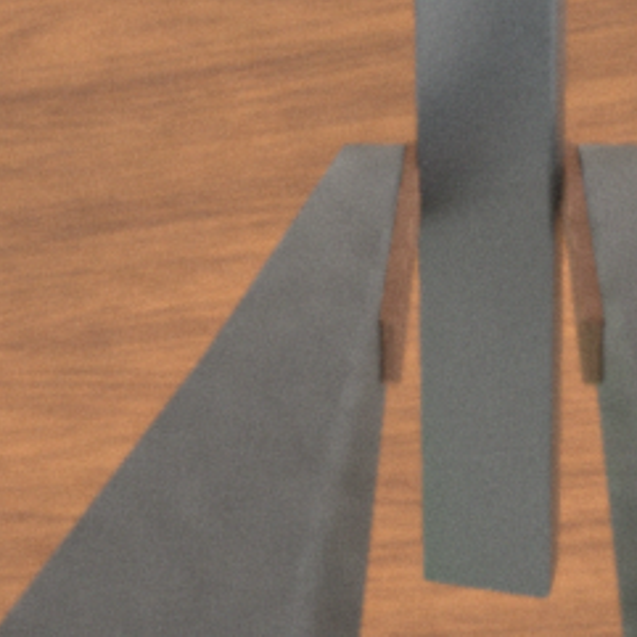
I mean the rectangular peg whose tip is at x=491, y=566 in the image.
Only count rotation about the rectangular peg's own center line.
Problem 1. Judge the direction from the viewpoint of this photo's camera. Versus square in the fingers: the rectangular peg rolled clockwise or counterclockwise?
clockwise
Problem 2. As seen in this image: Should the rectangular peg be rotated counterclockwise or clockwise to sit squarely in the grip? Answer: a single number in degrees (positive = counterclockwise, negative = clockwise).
12
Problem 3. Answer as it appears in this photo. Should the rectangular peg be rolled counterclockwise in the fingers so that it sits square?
yes
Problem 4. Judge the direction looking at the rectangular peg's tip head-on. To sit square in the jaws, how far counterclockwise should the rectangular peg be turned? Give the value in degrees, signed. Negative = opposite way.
-12
